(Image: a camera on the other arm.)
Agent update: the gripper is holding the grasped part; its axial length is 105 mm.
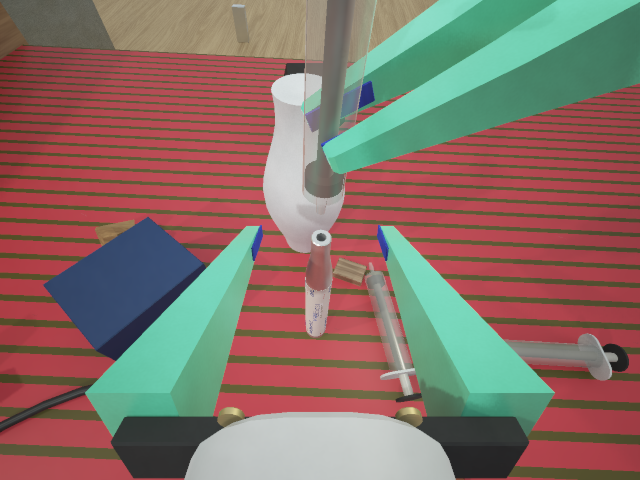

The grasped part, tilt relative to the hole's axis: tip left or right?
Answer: Left
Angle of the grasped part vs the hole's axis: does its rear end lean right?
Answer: Yes
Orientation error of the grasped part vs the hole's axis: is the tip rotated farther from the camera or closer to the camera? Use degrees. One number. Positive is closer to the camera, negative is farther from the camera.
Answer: 0.6
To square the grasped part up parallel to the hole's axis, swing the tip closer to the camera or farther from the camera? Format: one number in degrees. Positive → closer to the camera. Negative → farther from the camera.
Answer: -0.6
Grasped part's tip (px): [320, 211]
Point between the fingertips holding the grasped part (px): [316, 137]
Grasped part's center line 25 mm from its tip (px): [325, 163]
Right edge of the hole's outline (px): [326, 237]
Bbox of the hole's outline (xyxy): [316, 233, 326, 241]
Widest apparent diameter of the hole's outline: 10 px
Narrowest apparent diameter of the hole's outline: 8 px
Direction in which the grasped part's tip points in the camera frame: [-0.06, 0.60, 0.80]
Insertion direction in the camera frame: [-0.03, 0.59, 0.81]
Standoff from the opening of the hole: 16.4 mm
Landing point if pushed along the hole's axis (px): [319, 235]
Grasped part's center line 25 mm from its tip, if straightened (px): [323, 163]
